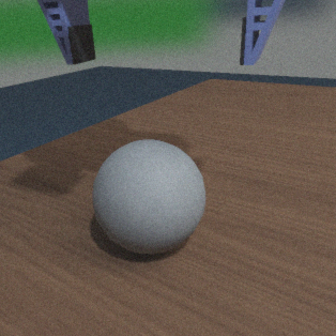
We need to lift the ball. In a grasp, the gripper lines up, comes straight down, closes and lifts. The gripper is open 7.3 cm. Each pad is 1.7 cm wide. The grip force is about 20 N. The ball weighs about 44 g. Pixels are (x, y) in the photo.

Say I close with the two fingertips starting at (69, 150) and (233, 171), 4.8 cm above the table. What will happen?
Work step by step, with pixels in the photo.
Way in: clear.
The fingers overlap it by 0.4 cm from their tips.
They meet a corner or a slope.
That's too steep for friction to hold.
Answer: It slips out of the fingers as they lift.
